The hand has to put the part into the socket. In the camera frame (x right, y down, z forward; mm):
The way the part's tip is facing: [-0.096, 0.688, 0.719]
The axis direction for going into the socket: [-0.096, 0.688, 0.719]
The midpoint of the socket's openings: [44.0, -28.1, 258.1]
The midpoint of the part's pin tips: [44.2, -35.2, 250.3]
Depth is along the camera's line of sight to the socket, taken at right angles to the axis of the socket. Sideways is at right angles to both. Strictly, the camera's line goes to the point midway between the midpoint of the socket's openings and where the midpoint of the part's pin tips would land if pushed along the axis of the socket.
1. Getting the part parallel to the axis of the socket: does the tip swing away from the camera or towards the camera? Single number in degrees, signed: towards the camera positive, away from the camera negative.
0
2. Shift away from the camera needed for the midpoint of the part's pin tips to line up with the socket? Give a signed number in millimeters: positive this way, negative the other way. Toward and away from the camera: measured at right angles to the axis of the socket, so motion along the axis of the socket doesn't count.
+0.5
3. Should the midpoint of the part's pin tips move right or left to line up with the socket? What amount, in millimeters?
right, 0.6 mm
